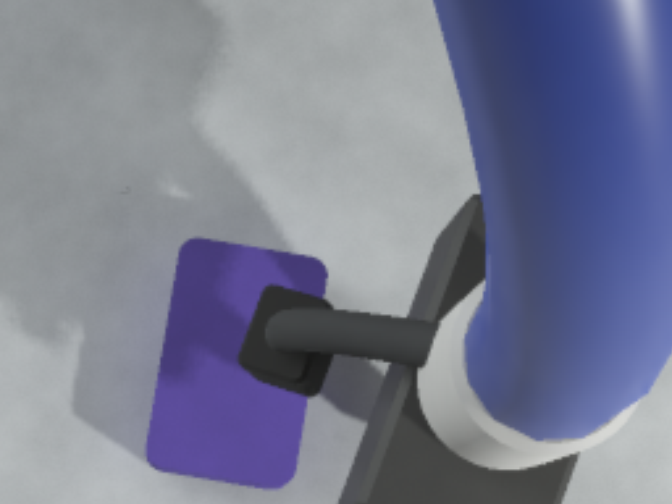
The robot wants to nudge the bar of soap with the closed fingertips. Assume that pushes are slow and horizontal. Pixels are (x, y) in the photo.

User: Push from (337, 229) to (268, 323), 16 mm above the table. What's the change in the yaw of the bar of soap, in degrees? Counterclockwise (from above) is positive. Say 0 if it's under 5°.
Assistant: 0
